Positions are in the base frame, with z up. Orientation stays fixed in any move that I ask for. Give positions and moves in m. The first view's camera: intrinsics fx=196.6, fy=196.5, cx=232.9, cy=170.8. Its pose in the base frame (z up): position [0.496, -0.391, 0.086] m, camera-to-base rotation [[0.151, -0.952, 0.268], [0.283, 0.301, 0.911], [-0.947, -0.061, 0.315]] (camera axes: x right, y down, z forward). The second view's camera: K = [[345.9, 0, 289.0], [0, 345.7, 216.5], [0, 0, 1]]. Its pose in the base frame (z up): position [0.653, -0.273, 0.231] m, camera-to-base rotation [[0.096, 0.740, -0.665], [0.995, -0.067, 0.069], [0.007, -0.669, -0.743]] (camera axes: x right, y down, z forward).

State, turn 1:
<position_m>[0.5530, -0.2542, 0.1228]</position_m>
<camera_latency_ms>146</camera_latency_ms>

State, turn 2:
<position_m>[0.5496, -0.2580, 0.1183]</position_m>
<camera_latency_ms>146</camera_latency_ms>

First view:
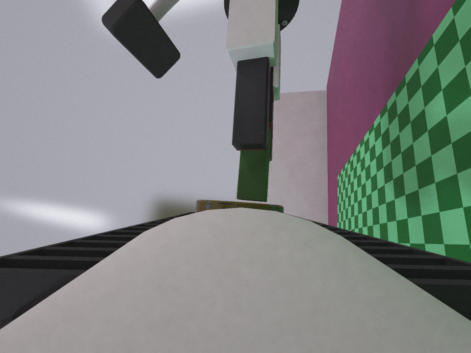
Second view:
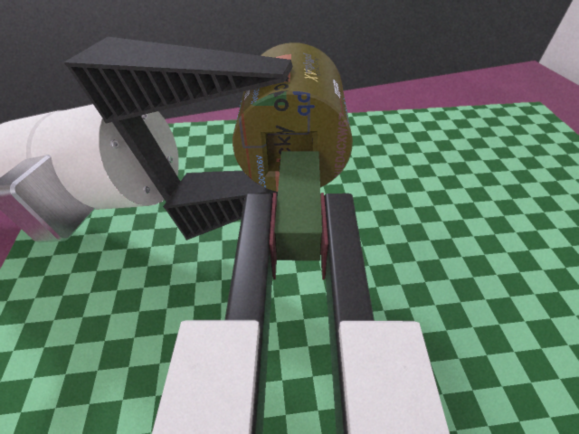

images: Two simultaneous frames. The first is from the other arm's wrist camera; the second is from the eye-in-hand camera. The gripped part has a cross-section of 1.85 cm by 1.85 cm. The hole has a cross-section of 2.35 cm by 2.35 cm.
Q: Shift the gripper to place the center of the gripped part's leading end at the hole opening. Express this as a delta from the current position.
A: [-0.0031, -0.0051, 0.0046]

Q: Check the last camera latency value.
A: 146 ms

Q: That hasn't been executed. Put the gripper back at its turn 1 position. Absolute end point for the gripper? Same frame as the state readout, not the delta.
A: [0.5530, -0.2542, 0.1228]
